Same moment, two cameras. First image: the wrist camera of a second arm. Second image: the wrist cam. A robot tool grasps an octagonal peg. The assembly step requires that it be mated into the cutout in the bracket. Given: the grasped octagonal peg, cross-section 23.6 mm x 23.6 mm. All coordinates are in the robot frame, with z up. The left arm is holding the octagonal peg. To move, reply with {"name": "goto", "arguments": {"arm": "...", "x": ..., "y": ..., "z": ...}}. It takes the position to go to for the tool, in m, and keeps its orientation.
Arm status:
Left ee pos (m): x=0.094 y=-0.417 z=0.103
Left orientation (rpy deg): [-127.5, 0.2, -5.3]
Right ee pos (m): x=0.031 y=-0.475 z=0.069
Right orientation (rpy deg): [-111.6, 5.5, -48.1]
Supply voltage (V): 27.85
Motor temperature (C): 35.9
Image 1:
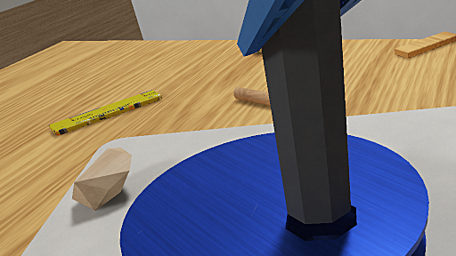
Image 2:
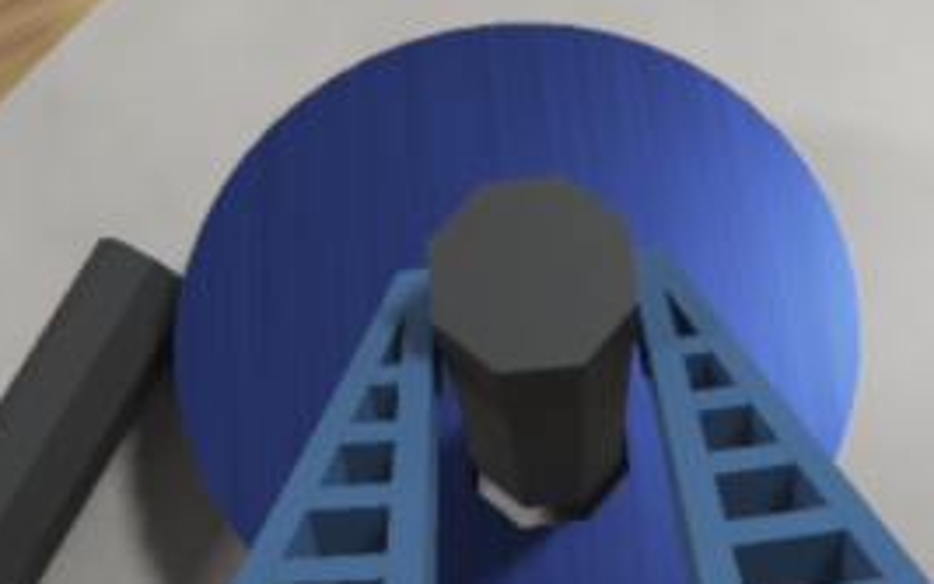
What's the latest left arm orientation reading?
[-127.5, 0.2, -5.3]
